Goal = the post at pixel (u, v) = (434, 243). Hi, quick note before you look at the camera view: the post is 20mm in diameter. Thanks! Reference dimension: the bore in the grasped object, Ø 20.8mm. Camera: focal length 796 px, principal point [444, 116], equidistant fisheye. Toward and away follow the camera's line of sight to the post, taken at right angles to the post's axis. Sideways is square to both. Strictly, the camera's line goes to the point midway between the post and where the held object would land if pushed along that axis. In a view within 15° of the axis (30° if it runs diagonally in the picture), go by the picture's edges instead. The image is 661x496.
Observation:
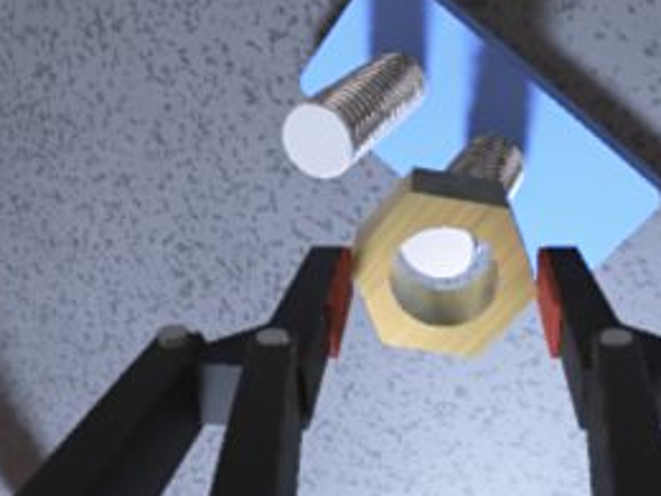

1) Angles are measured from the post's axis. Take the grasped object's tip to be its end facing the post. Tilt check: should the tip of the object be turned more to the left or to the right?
right

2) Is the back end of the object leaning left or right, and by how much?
Right, 12°

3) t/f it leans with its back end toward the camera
true

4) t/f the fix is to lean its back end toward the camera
false

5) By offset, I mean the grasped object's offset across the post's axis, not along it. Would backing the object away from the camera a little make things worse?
No

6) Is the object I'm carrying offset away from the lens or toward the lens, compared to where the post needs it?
It's offset toward the lens.

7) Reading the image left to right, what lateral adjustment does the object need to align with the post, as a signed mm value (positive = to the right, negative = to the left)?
-2 mm

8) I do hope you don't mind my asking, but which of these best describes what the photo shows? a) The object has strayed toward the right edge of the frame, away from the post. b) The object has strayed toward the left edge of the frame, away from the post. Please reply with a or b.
a

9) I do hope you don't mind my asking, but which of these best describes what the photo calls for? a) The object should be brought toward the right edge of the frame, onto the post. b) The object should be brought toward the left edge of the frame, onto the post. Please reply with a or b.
b
